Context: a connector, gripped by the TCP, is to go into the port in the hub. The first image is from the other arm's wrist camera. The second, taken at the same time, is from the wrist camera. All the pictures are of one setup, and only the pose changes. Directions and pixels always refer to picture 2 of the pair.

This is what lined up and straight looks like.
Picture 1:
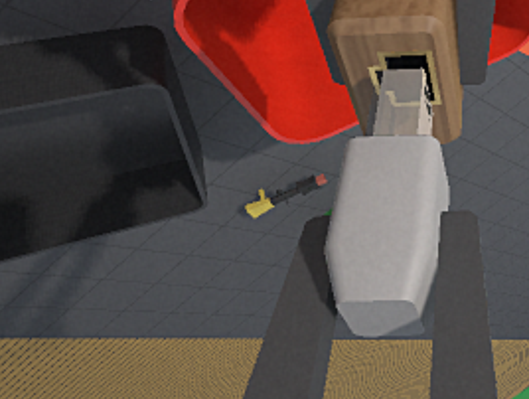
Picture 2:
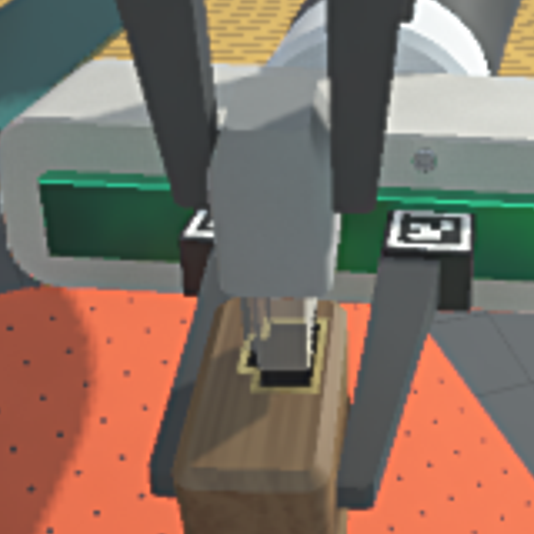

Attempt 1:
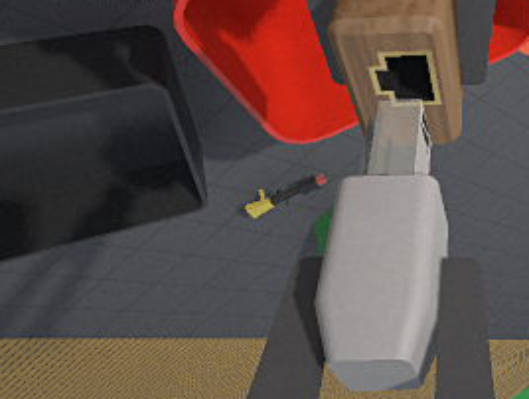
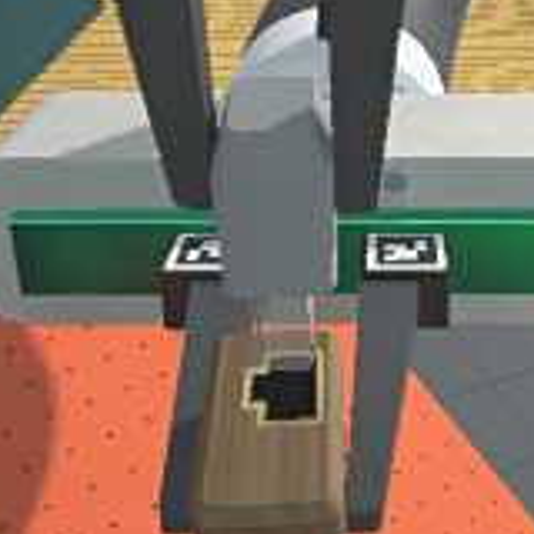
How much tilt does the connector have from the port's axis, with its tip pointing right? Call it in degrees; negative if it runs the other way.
0
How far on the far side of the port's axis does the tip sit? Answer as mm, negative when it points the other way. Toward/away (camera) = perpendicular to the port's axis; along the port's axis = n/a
0.0
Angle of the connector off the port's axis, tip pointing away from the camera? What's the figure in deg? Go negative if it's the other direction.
0
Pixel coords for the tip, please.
[289, 340]
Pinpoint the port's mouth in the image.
[291, 387]
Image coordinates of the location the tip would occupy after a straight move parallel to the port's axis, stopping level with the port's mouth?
[292, 386]
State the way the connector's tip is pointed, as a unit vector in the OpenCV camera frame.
[-0.03, 0.82, 0.58]

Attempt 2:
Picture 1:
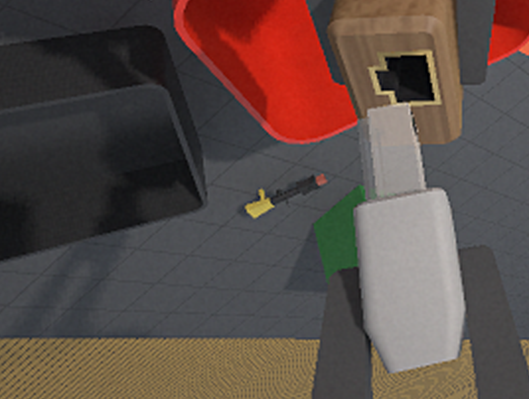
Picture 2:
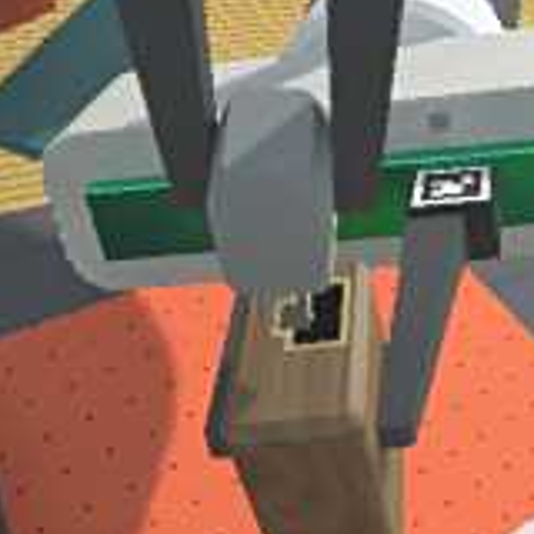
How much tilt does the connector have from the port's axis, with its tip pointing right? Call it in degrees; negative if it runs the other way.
-5
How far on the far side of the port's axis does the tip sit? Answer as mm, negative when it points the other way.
-1.1
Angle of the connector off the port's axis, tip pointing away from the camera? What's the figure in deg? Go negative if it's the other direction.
+21
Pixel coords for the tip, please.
[289, 291]
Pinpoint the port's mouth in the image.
[318, 313]
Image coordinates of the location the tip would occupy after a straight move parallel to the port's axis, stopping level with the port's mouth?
[299, 324]
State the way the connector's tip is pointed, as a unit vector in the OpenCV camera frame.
[-0.05, 0.57, 0.82]

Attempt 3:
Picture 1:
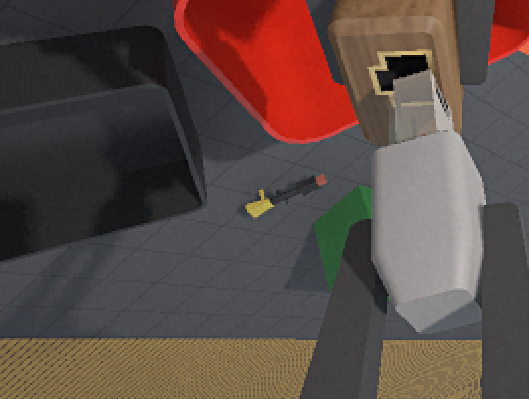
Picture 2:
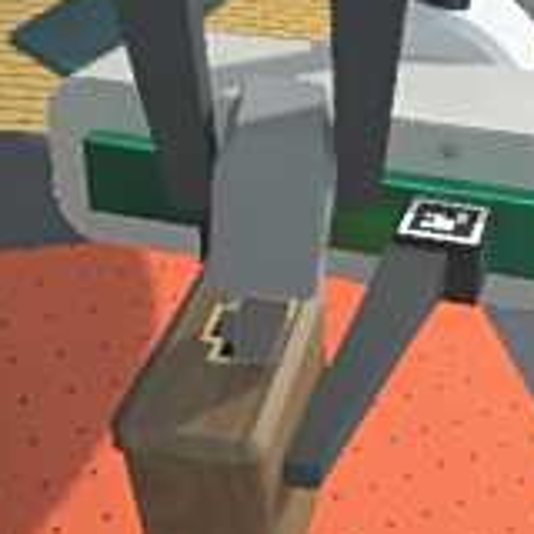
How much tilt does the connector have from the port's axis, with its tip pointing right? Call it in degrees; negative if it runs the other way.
-8
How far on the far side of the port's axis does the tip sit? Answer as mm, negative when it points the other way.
-2.9
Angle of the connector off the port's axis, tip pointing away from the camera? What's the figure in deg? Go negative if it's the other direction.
+3
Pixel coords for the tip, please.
[263, 333]
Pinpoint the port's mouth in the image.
[255, 328]
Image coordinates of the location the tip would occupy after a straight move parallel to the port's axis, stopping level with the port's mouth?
[263, 341]
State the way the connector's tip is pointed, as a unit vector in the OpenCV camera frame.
[-0.16, 0.78, 0.60]

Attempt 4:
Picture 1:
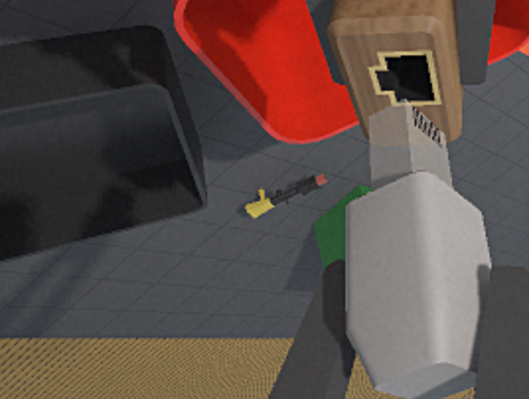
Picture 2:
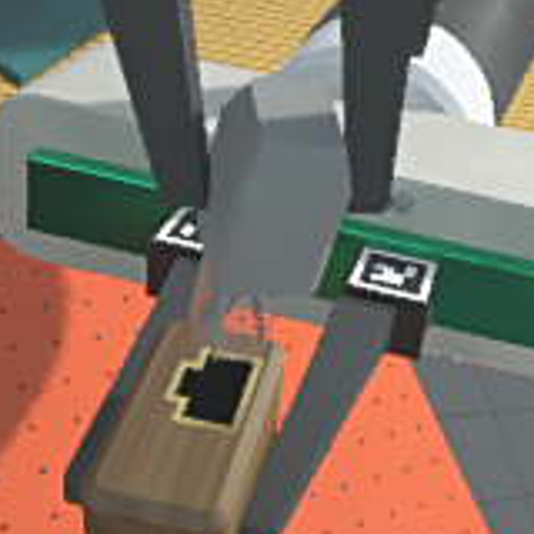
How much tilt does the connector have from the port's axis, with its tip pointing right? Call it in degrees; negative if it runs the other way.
-9
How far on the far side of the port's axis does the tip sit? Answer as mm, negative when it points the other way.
+1.3
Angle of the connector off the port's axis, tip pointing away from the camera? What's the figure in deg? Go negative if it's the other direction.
+3
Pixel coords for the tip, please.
[230, 327]
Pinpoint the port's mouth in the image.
[219, 388]
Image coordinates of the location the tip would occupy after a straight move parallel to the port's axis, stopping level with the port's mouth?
[227, 381]
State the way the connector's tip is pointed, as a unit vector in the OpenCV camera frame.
[-0.32, 0.74, 0.59]
